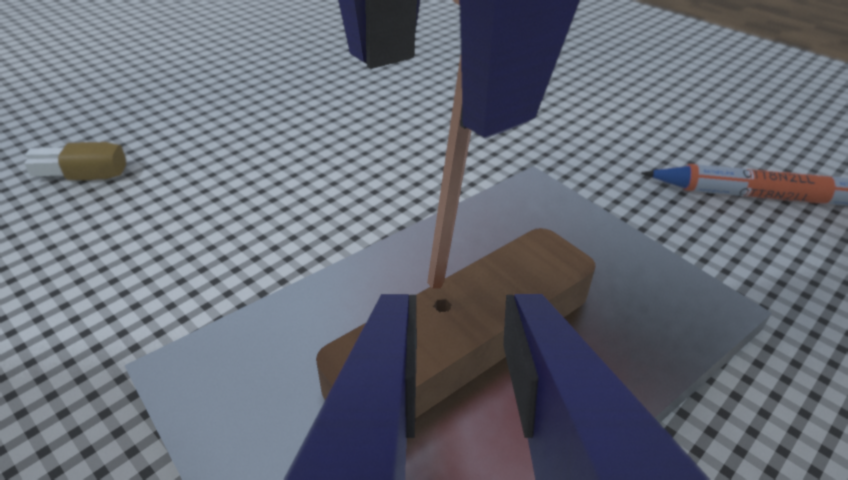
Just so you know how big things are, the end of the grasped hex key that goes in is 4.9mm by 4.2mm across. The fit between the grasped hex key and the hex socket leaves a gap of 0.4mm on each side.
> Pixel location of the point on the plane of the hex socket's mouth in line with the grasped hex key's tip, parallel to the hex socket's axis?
(434, 313)
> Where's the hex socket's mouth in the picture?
(442, 305)
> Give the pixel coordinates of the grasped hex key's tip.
(435, 283)
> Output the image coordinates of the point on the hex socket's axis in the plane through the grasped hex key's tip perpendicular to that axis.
(444, 274)
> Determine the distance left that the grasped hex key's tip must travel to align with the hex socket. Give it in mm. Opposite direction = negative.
-2
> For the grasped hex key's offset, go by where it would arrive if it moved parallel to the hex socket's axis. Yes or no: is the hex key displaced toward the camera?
Yes
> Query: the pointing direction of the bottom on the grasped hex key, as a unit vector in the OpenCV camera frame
[-0.08, 0.65, 0.76]
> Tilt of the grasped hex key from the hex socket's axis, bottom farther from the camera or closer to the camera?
farther
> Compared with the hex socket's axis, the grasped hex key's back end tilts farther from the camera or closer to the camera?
closer
